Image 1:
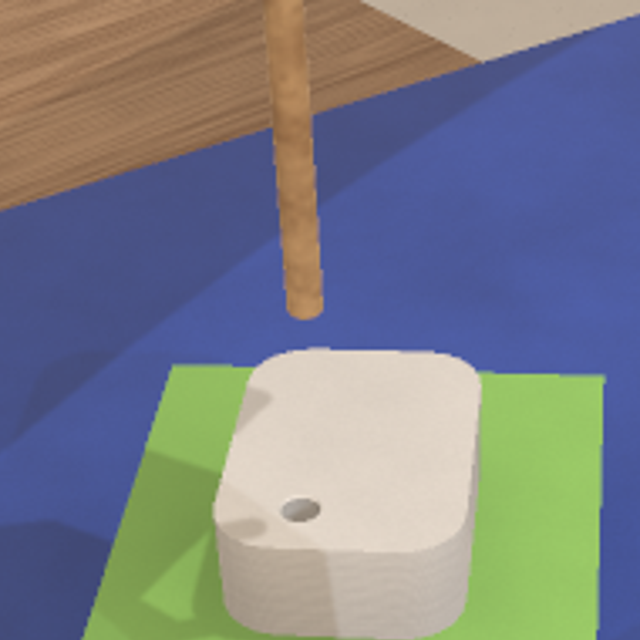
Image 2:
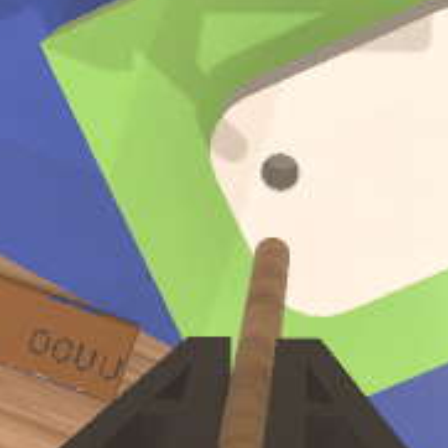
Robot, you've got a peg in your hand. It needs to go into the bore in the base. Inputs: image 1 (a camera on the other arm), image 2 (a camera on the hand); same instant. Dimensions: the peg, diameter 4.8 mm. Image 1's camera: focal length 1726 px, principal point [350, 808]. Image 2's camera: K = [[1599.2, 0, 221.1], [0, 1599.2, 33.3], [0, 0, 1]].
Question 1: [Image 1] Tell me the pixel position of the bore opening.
[300, 508]
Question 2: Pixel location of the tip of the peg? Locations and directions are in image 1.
[305, 311]
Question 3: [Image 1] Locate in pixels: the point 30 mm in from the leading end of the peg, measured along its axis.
[289, 88]
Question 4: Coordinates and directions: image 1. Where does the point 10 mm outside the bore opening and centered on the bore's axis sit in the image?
[295, 451]
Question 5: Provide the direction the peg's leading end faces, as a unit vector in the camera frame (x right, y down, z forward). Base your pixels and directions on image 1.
[0.05, 0.68, 0.73]
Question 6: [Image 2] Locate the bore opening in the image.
[280, 172]
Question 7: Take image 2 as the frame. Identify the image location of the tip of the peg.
[272, 253]
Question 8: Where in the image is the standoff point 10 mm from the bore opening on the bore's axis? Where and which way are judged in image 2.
[277, 188]
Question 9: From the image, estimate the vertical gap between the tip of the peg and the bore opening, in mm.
33 mm
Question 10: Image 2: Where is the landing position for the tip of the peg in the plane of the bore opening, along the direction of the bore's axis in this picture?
[281, 193]
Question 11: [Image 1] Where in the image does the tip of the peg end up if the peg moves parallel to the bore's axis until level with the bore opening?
[319, 514]
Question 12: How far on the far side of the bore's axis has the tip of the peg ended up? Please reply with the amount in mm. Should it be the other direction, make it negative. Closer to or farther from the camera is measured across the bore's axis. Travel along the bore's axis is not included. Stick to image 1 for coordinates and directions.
-2
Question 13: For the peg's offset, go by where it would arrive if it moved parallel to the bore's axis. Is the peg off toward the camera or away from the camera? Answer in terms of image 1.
toward the camera
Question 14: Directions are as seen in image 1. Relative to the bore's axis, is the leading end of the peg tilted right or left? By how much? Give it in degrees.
0 degrees
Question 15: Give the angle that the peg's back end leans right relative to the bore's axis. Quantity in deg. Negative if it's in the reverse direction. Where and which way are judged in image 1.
0
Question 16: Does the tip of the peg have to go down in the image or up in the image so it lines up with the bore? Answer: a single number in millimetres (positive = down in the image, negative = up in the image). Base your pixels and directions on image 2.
-3
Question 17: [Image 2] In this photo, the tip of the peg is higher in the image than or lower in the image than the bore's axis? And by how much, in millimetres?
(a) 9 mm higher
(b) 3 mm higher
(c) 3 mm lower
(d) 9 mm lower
c
